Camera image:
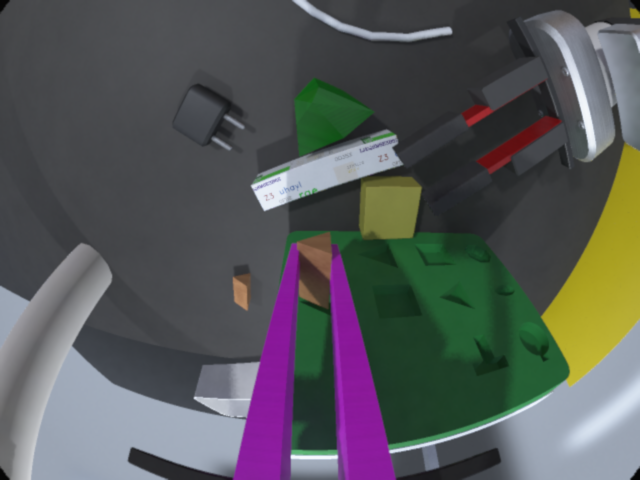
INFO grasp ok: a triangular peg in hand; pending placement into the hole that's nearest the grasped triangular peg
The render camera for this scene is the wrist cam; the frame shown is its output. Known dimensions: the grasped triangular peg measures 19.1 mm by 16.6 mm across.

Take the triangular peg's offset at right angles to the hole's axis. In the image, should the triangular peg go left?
No

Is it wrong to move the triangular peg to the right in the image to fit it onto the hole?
No

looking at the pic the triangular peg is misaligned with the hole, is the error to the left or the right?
to the left
